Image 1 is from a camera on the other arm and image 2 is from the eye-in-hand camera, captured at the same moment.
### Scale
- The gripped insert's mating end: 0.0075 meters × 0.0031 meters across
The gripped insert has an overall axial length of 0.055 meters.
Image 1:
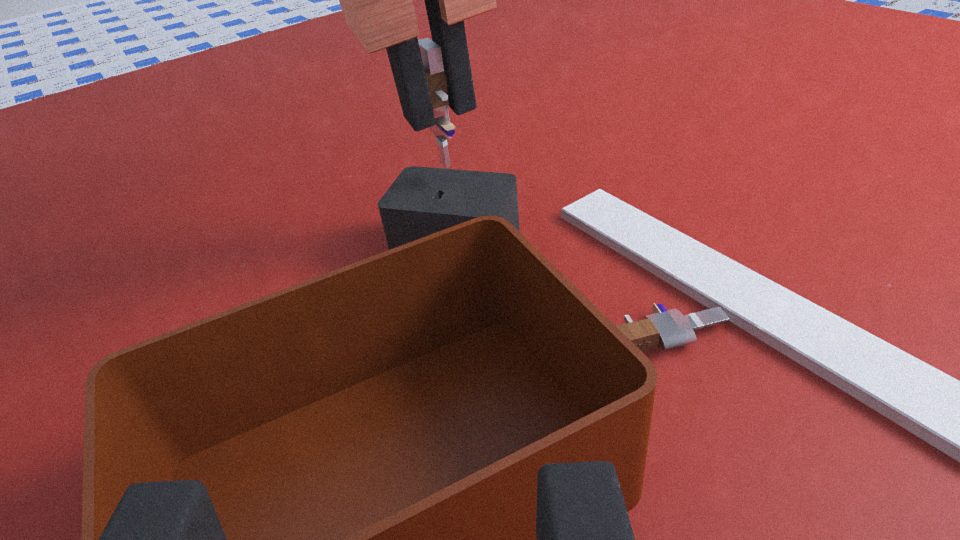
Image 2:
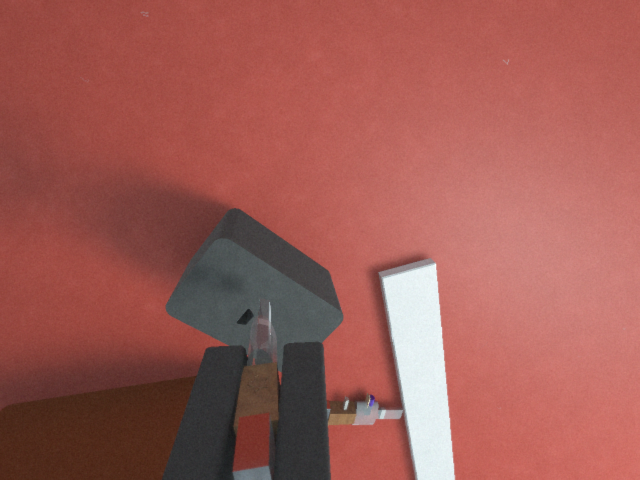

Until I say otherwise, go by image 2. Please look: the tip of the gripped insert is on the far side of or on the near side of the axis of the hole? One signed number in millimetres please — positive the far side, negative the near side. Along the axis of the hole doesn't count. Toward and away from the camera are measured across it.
-11.1
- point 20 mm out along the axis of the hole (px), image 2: [240, 358]
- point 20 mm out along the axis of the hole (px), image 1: [432, 155]
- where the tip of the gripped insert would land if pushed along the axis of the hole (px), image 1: [447, 179]
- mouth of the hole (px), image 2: [245, 318]
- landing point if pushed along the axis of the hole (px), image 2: [266, 293]
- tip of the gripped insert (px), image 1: [445, 164]
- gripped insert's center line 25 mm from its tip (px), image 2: [262, 363]
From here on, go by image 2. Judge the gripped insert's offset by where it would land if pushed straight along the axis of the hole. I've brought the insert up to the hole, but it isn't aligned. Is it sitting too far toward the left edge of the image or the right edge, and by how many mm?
The right edge, 6.4 mm
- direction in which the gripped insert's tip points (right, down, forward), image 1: [0.10, 0.77, 0.63]
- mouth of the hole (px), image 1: [438, 194]
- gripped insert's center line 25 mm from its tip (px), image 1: [437, 113]
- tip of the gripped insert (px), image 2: [265, 306]
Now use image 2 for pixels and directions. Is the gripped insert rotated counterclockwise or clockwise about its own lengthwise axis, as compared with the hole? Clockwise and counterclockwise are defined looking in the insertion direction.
counterclockwise
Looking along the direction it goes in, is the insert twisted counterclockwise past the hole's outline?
Yes.
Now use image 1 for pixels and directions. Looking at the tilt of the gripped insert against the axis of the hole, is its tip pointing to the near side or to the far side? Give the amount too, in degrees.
0.0°
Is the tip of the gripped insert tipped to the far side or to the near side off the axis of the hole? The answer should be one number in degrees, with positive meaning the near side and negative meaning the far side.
0.0
